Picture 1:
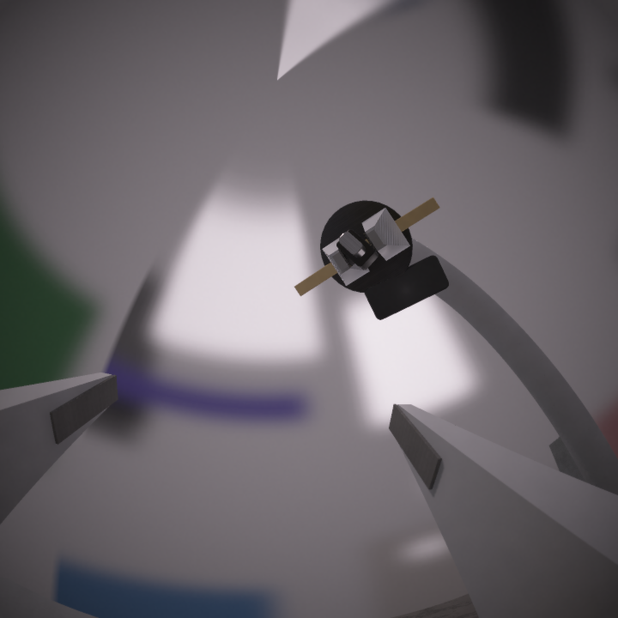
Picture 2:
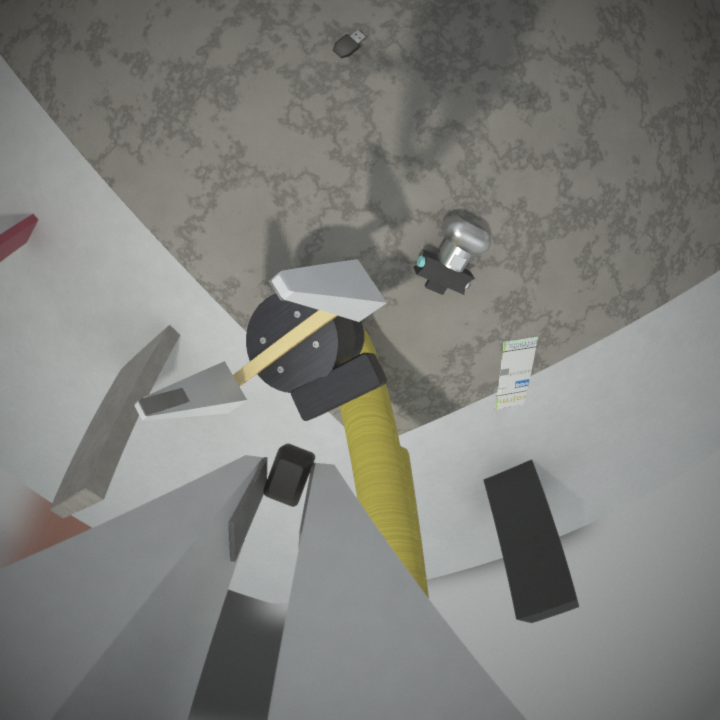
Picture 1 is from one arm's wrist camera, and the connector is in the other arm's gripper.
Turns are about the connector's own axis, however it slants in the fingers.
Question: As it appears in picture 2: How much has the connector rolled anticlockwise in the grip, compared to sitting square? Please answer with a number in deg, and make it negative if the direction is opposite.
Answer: -16
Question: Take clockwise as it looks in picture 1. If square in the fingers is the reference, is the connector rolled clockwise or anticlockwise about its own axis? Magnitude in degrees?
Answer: 16° anticlockwise
